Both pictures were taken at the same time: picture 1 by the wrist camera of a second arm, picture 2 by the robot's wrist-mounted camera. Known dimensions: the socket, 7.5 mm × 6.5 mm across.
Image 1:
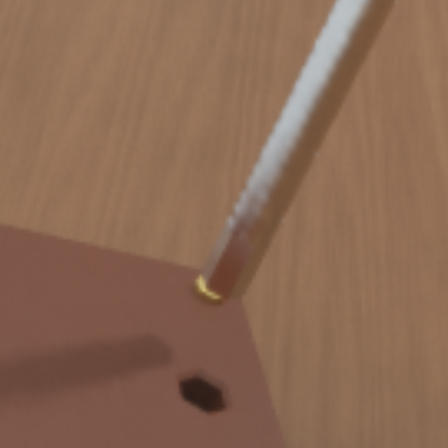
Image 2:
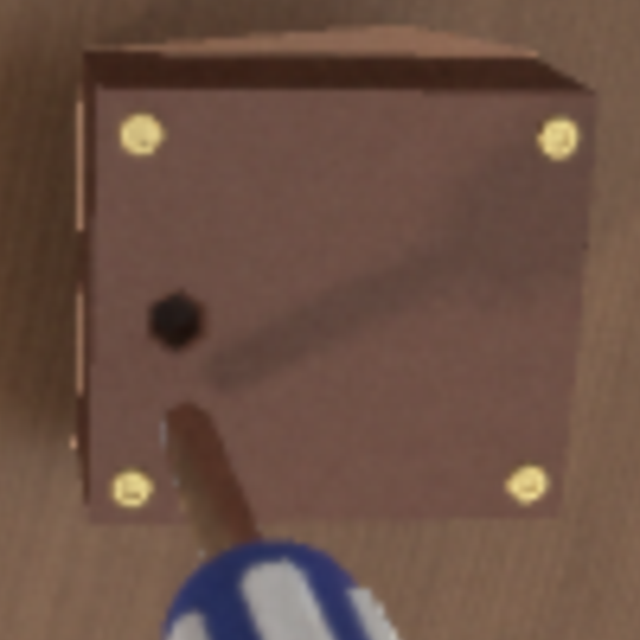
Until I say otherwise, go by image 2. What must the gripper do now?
Shift the held screwdriver 2.9 mm right and 9.6 mm toward the camera. Then slide it straight in.
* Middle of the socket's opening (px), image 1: (204, 391)
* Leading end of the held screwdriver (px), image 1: (221, 286)
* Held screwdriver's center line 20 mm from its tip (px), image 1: (278, 173)
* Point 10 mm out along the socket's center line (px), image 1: (235, 337)
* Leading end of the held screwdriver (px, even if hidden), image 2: (184, 425)
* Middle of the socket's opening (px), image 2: (177, 322)
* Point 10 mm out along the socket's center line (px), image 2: (185, 347)
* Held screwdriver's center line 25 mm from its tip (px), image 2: (215, 505)
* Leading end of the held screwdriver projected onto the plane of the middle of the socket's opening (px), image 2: (176, 397)
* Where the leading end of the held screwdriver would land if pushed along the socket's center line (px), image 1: (190, 341)
